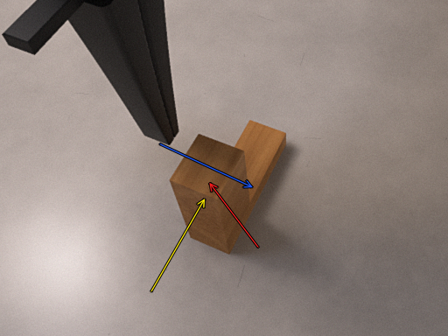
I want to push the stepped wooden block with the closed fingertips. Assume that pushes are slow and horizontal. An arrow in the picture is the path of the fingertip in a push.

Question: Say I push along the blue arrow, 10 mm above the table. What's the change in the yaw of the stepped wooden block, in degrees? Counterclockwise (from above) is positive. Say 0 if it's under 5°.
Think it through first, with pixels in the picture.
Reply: The push goes from (160, 144) to (251, 186).
In the picture, it goes mostly right.
The center of mass is at (225, 188). Projected to the push's height, it's at (228, 203).
The push's line passes above the center of mass.
Pushing right, above the center of mass, turns it clockwise.
Answer: -41
